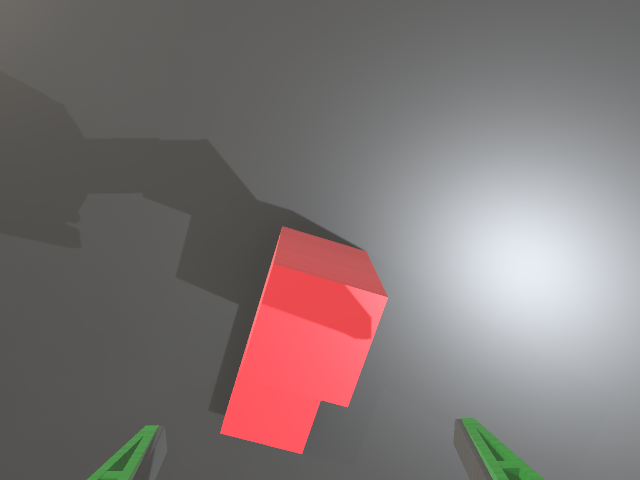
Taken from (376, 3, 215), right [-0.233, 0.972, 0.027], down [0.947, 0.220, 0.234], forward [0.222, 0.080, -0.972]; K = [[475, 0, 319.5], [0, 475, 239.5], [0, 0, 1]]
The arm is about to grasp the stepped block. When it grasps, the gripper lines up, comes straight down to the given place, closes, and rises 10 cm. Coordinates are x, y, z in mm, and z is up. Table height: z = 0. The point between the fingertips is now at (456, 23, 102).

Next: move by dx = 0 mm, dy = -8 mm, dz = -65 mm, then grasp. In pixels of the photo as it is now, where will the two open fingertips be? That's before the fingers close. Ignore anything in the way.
(193, 331) and (386, 327)

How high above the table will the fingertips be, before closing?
37 mm

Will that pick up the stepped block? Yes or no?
Yes
